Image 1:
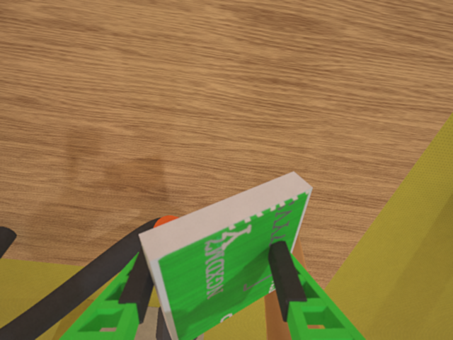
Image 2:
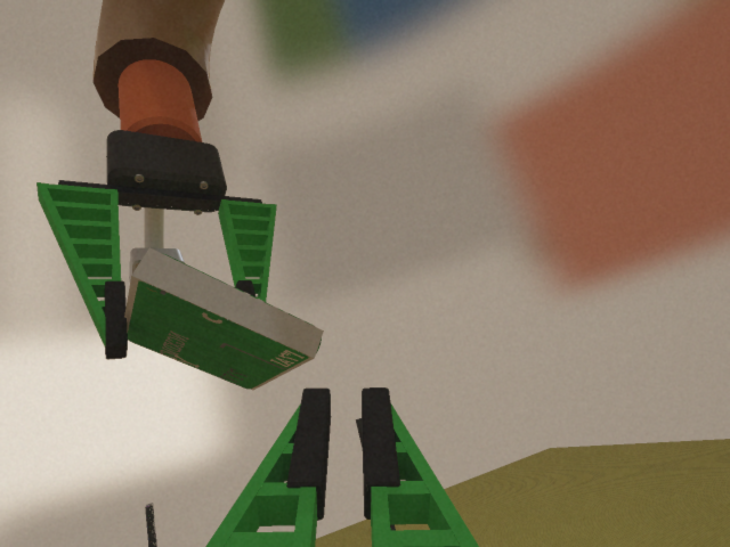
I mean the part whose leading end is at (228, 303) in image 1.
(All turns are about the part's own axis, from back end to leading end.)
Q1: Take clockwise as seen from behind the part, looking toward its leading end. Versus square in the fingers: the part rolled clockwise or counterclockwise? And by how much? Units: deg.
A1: counterclockwise, 29°

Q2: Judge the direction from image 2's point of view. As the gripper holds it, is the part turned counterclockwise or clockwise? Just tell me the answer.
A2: clockwise

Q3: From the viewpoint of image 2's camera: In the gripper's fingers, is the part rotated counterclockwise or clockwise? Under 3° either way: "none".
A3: clockwise
